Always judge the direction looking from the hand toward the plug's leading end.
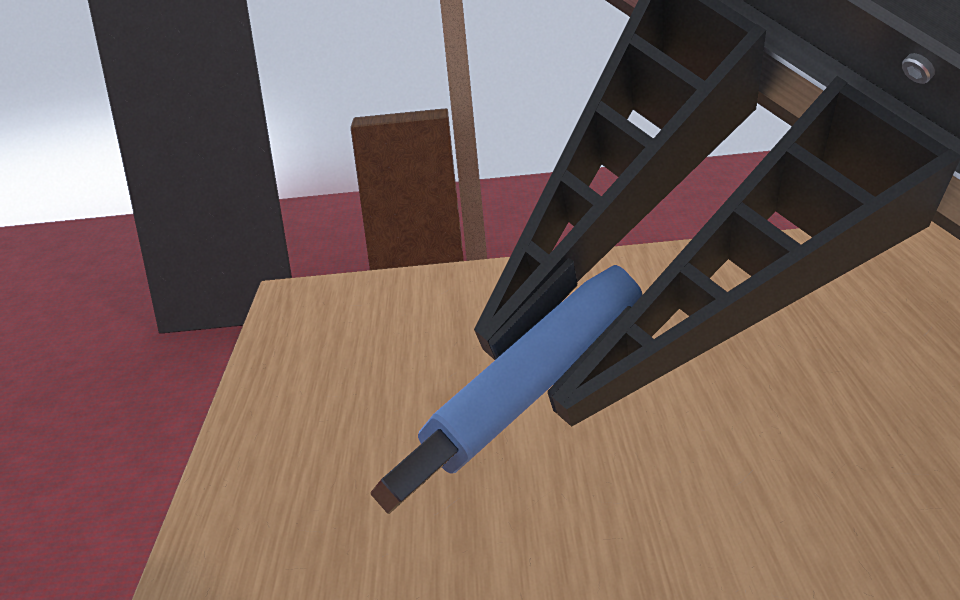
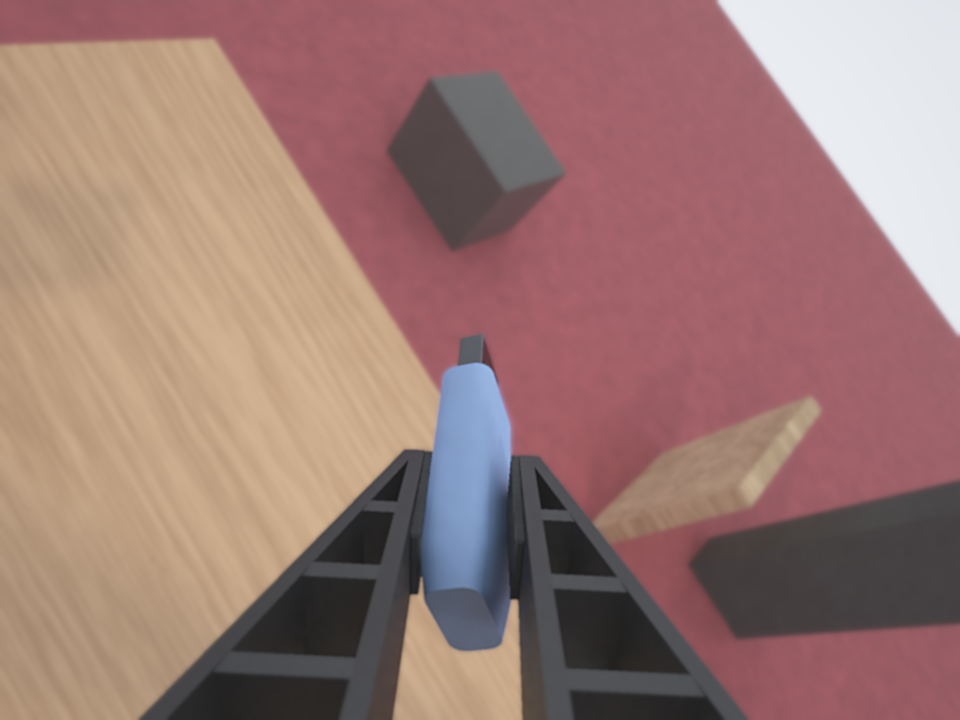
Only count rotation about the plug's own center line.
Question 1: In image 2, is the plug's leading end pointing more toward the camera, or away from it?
Away

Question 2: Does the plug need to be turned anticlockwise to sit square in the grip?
No
